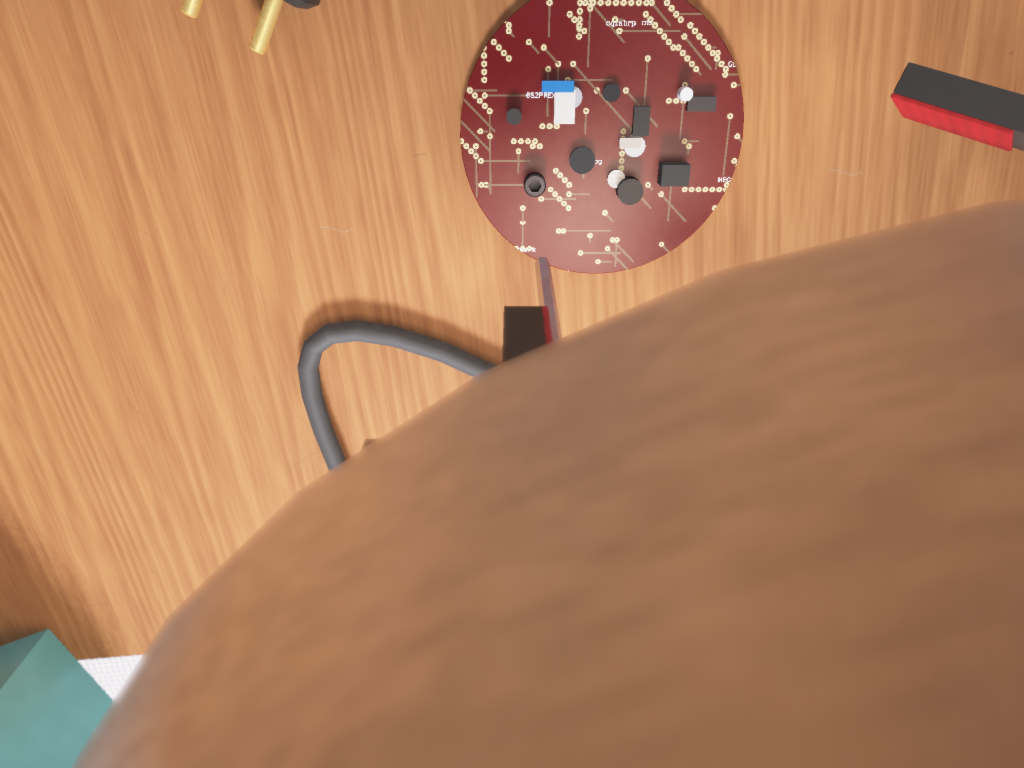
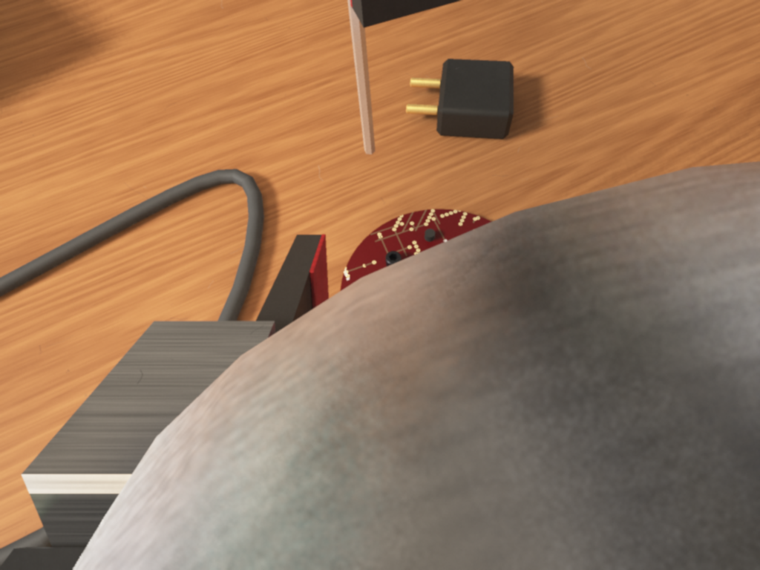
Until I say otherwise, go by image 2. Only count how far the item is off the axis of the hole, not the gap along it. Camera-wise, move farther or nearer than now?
Farther

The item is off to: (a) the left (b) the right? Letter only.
a

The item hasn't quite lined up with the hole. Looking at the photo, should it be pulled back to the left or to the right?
It should be pulled back to the right.

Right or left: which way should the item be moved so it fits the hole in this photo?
right
